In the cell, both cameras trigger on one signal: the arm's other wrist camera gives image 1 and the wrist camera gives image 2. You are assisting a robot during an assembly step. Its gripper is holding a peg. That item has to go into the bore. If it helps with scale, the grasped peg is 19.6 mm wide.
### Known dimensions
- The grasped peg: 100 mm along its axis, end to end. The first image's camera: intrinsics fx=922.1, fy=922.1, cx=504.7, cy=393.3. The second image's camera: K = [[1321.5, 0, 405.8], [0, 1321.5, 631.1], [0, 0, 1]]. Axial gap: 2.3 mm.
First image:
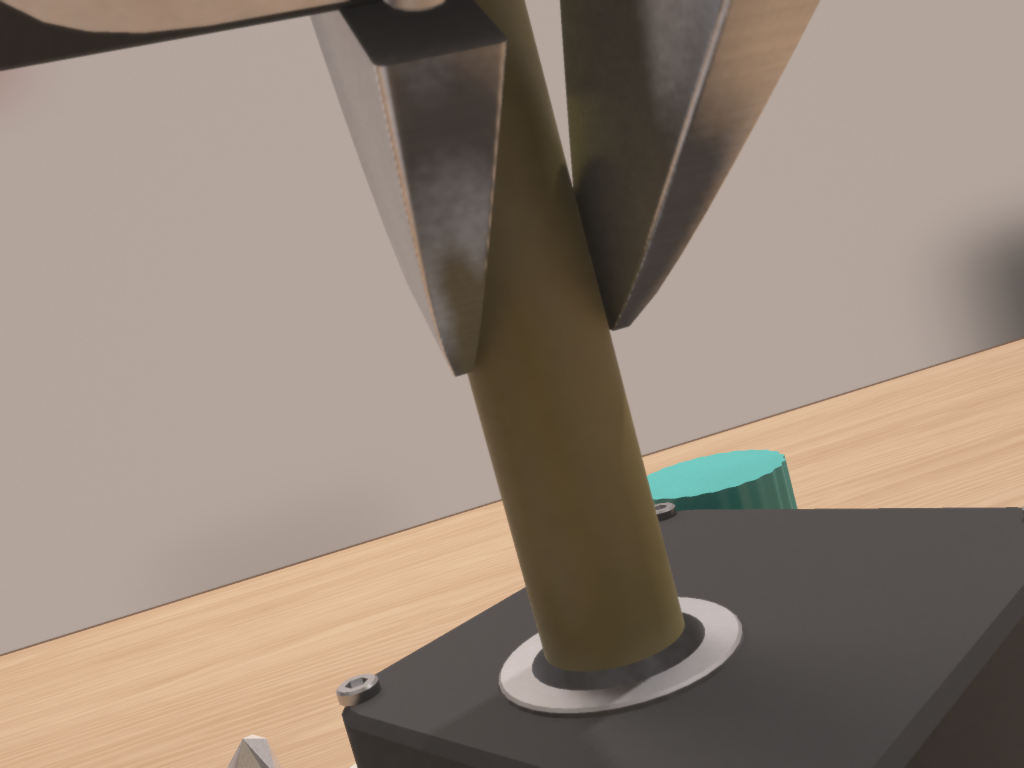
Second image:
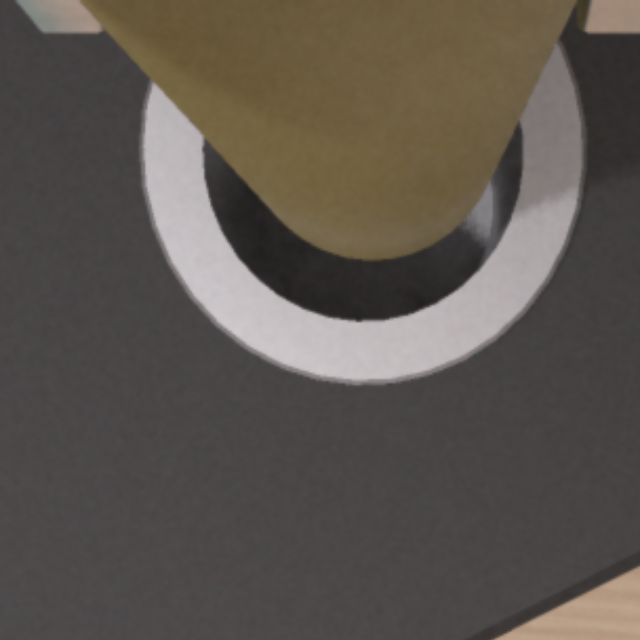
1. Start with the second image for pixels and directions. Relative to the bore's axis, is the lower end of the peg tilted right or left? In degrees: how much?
0°

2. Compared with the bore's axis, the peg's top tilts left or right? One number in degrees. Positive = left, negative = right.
0

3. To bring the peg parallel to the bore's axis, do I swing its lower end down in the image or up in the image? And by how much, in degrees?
0°

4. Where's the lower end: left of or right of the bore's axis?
Right

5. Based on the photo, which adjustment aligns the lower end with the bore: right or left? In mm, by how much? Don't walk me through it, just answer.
Left, 0.7 mm

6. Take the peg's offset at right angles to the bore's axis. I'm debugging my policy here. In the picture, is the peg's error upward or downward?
Upward

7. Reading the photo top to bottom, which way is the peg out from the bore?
Toward the top
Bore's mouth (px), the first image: [617, 646]
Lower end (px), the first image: [613, 637]
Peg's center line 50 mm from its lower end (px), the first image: [519, 282]
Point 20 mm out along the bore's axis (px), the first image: [581, 510]
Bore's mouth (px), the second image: [363, 156]
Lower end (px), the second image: [371, 124]
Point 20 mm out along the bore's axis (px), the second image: [352, 109]
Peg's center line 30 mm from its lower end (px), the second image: [357, 26]
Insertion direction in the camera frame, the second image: [0.00, -0.21, 0.98]
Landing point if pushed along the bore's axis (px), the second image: [372, 129]
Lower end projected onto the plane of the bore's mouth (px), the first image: [618, 652]
